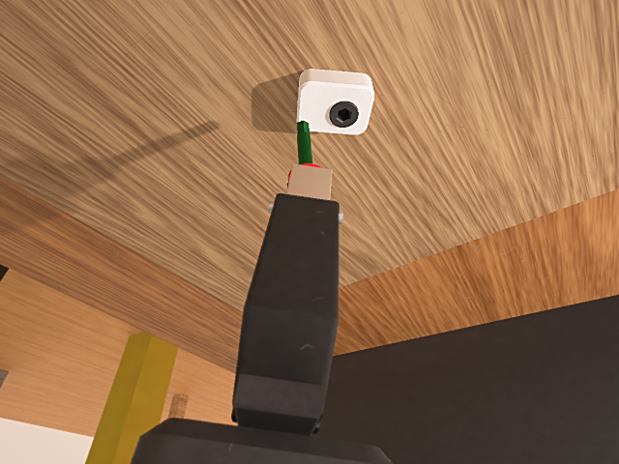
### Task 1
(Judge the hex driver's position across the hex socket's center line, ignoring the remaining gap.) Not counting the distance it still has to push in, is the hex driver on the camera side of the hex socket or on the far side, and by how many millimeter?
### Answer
On the camera side, 3.1 mm.
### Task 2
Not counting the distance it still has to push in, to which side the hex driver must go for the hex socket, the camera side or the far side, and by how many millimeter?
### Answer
To the far side, 3.1 mm.
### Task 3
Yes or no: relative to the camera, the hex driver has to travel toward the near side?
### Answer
No
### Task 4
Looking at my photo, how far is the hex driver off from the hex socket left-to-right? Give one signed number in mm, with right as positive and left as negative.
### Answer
-23.2 mm
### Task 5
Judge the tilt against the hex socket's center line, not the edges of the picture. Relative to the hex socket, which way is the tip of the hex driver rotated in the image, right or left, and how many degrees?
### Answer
Left, 3 degrees
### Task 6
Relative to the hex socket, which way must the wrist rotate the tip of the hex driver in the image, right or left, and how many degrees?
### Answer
Right, 3 degrees
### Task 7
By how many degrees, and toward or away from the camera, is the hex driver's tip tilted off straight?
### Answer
7 degrees, toward the camera.
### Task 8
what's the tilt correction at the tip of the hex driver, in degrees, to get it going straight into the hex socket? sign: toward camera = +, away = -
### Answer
-7°
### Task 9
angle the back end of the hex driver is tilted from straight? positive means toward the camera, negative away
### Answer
-7°
